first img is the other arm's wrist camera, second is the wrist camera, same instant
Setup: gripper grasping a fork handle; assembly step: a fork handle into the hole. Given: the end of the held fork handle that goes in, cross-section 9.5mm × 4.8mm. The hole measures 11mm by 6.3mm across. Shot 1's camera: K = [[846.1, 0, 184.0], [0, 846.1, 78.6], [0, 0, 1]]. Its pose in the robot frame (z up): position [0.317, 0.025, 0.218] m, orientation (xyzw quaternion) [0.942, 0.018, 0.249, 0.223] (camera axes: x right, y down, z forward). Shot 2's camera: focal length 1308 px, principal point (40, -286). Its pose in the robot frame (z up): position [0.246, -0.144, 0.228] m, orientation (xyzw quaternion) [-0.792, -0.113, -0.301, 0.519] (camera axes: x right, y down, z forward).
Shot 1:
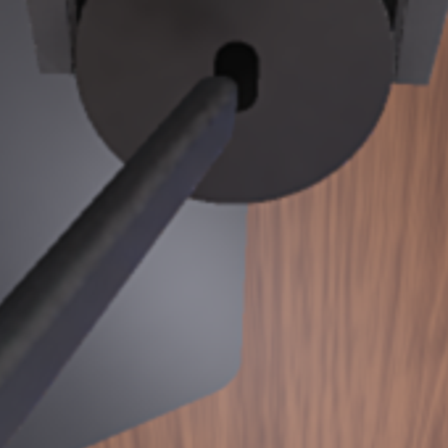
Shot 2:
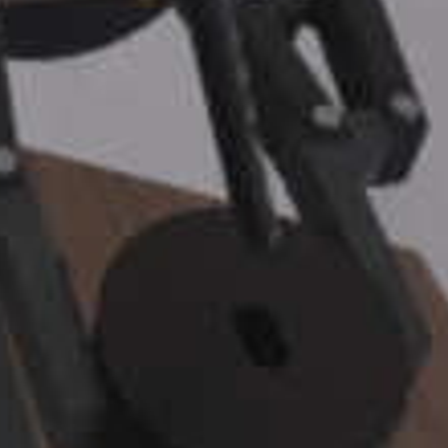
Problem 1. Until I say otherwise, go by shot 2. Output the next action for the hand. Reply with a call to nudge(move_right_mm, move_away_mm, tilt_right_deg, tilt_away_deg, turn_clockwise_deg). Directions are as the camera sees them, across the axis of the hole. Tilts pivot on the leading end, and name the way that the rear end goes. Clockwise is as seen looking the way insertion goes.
nudge(3.4, -2.6, 14, 15, -1)
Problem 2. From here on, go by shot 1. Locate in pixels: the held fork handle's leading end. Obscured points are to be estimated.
(225, 97)
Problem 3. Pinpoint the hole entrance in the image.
(236, 77)
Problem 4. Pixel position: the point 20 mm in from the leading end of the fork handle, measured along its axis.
(154, 185)
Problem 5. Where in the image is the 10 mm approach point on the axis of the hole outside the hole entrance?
(235, 109)
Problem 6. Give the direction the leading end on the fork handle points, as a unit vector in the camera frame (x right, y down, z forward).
[0.40, -0.43, 0.81]
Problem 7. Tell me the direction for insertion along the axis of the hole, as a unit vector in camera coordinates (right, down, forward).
[0.06, -0.41, 0.91]
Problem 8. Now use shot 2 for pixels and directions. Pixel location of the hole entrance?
(260, 335)
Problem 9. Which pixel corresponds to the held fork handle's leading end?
(257, 234)
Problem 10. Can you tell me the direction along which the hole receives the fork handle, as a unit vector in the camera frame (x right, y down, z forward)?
[-0.09, 0.90, 0.43]
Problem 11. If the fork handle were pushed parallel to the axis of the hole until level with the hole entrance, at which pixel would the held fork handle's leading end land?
(240, 312)
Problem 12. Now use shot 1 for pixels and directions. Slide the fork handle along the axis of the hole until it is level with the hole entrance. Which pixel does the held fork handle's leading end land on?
(227, 50)
